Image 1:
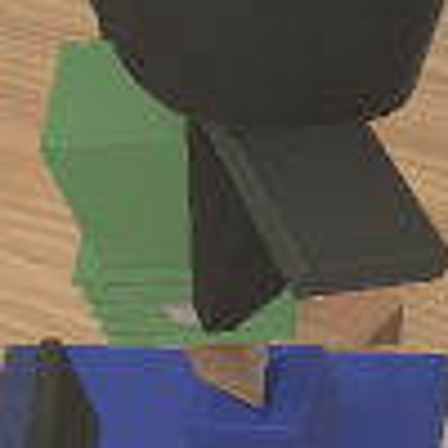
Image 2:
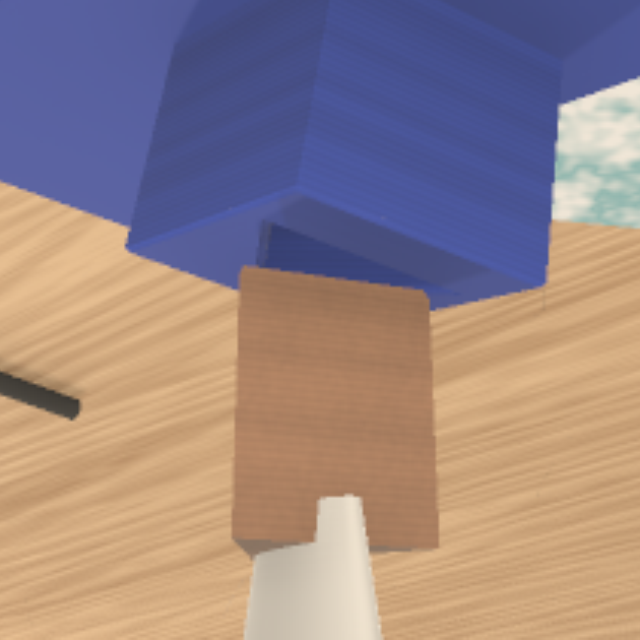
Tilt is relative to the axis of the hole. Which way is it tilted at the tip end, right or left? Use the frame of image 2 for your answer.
left

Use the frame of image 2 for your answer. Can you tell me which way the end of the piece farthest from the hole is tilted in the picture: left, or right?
Right

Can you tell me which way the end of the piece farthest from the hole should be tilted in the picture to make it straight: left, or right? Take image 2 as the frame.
Left

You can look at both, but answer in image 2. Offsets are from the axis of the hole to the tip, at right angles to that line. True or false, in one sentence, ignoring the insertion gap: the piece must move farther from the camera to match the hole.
False, it must not move farther from the camera.

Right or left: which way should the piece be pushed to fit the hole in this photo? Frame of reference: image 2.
It should be pushed to the right.

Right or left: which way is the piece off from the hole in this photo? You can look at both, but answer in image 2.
It's off to the left.

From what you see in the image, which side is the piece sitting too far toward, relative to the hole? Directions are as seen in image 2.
The left
